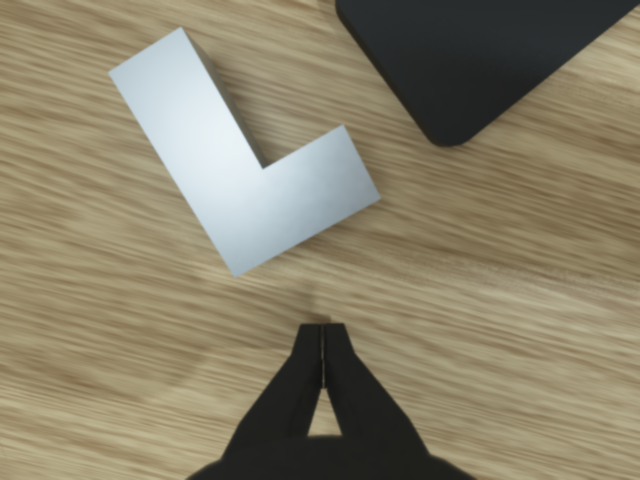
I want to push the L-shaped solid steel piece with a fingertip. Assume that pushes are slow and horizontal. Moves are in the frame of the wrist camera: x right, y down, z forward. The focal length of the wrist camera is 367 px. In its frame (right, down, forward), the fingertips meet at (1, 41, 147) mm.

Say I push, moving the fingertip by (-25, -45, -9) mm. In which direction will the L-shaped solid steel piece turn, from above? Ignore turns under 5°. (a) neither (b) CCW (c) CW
c

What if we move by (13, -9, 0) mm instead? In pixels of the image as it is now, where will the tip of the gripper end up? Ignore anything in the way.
(354, 319)

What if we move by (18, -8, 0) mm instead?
(368, 321)

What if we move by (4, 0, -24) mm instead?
(333, 361)

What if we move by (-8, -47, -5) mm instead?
(300, 223)

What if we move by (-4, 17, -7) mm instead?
(313, 391)
